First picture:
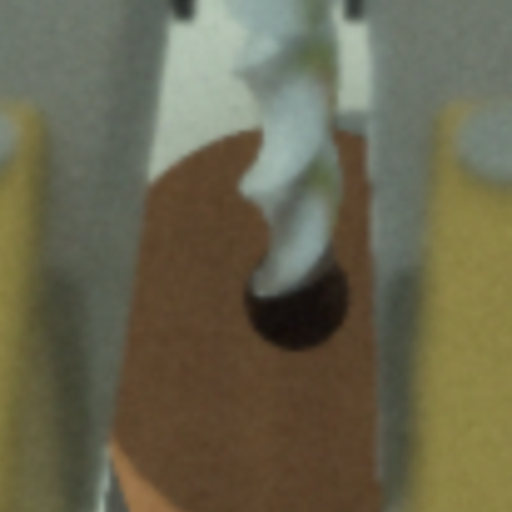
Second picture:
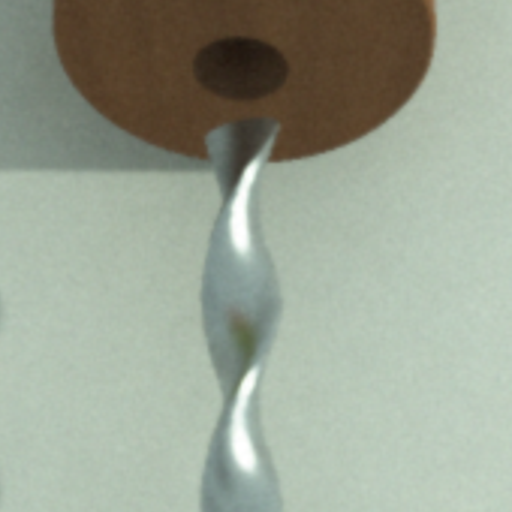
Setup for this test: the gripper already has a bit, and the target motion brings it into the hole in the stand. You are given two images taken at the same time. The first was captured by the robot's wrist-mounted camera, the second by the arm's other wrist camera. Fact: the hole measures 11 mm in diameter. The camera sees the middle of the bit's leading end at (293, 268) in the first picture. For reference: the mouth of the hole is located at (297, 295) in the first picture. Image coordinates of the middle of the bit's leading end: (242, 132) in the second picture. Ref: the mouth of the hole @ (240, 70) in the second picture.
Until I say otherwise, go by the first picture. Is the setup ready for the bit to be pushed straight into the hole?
Yes. It's lined up and straight, so guide it straight in.
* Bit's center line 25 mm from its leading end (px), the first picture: (289, 161)
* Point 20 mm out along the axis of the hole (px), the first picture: (293, 217)
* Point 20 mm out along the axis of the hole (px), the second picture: (240, 240)
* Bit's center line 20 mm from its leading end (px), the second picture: (241, 303)
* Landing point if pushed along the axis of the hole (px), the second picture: (242, 70)
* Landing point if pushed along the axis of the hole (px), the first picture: (295, 295)
